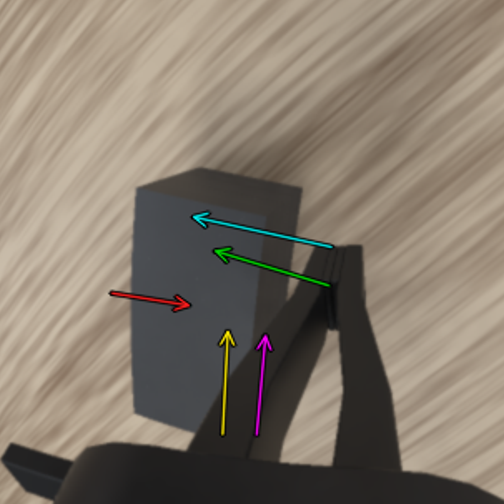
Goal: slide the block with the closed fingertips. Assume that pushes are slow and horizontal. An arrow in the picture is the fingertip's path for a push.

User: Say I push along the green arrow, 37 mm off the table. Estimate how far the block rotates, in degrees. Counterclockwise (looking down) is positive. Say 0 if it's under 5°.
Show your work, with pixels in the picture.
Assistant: The push goes from (329, 285) to (215, 251).
In the picture, it goes mostly left.
The center of mass is at (215, 300). Projected to the push's height, it's at (206, 310).
The push's line passes above the center of mass.
Pushing left, above the center of mass, turns it counterclockwise.
Answer: 28
